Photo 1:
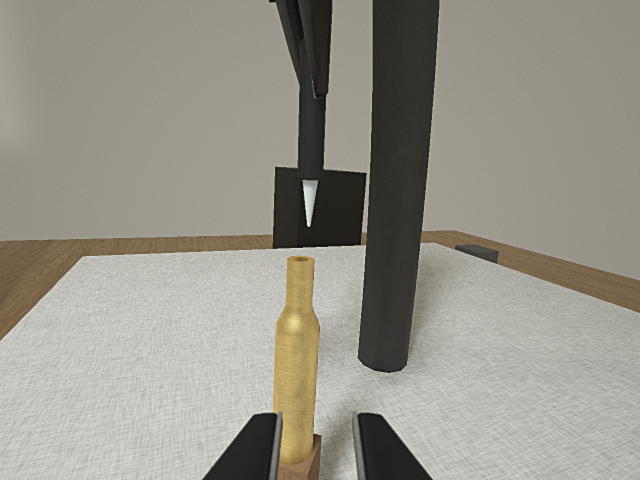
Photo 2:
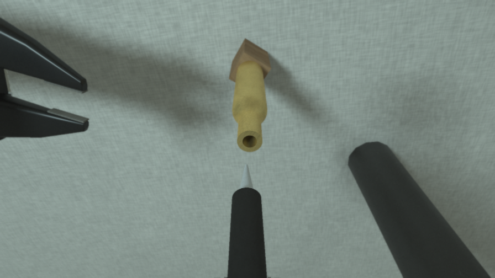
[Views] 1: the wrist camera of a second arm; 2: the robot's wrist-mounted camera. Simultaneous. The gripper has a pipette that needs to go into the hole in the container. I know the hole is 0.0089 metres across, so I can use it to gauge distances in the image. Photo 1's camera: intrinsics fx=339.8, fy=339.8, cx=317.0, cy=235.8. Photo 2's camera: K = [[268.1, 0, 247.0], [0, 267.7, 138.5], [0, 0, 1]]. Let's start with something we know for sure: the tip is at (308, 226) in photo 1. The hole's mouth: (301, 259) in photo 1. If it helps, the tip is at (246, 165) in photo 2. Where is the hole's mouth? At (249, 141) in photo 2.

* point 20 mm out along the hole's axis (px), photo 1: (302, 224)
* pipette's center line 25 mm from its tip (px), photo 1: (310, 179)
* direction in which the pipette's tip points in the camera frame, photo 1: [-0.03, 0.98, 0.20]
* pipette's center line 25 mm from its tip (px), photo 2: (246, 197)
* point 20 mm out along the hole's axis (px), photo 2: (249, 161)
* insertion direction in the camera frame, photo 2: [0.01, -0.54, 0.84]
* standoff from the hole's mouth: 19 mm
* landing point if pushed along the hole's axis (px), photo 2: (246, 145)
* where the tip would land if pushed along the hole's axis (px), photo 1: (307, 260)

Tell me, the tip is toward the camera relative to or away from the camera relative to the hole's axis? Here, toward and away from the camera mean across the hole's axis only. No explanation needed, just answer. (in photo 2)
away

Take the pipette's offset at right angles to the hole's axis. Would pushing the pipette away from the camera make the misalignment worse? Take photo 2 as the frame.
Yes

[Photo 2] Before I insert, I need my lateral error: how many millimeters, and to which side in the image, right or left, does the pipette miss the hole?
2 mm, left

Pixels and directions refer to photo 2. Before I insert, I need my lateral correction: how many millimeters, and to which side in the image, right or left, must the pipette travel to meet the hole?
2 mm, right

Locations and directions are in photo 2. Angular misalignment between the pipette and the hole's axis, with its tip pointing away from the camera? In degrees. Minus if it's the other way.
1

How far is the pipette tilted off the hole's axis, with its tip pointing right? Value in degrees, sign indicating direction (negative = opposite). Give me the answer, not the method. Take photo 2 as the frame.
-1

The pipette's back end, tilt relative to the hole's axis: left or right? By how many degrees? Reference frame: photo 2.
right, 1°
